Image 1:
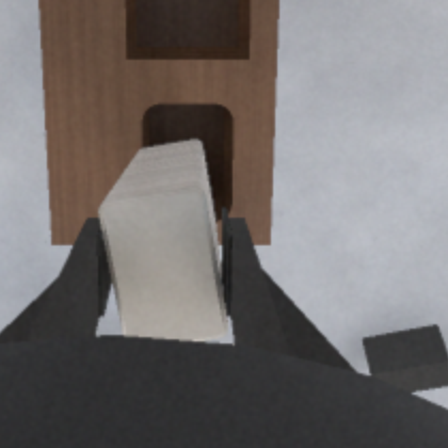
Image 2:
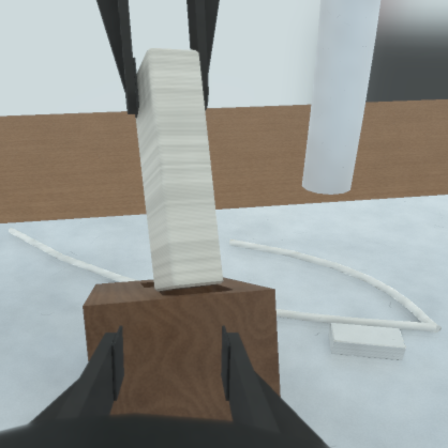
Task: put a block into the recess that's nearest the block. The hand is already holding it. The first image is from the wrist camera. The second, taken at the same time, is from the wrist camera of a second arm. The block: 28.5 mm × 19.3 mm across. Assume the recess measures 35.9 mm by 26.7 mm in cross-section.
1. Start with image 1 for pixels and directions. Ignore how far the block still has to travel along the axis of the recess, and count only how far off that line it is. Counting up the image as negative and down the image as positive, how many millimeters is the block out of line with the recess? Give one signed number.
+7.8 mm

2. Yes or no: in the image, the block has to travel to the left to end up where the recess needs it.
No

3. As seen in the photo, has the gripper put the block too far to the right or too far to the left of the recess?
It has put it too far to the left.

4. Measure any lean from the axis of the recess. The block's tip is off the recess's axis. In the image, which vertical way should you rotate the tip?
Up

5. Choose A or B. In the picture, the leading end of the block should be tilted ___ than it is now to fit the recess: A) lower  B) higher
B

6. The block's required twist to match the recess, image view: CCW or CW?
CW

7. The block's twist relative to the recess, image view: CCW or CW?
CCW

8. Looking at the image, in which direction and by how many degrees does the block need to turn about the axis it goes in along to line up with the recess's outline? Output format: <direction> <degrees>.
clockwise 10

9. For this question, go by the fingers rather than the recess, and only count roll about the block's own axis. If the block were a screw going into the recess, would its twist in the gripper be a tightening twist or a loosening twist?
It would be a loosening twist of 10 degrees.

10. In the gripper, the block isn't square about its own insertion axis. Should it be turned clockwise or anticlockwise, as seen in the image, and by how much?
clockwise, 10°
